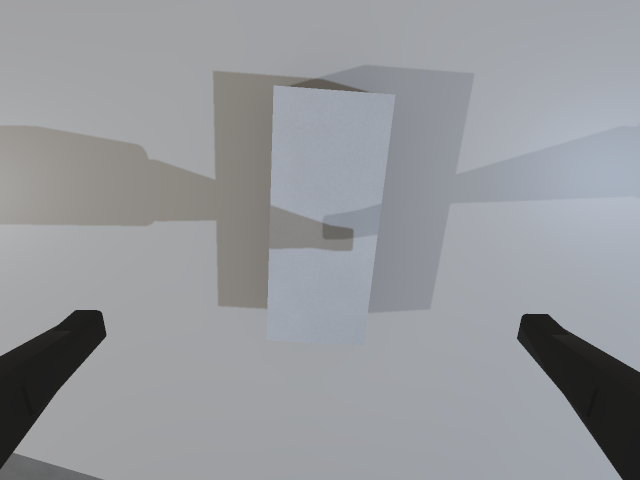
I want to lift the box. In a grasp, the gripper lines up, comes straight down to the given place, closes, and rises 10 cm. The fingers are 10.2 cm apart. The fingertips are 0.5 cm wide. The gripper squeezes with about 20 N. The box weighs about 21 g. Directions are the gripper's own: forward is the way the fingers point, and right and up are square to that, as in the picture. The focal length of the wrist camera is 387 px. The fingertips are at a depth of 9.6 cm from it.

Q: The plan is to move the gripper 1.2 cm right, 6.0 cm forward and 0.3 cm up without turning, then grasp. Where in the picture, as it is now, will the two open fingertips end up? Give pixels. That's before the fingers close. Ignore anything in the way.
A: (213, 233) and (473, 236)

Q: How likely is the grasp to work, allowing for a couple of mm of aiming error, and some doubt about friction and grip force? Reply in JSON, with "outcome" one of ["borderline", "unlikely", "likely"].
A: {"outcome": "likely"}
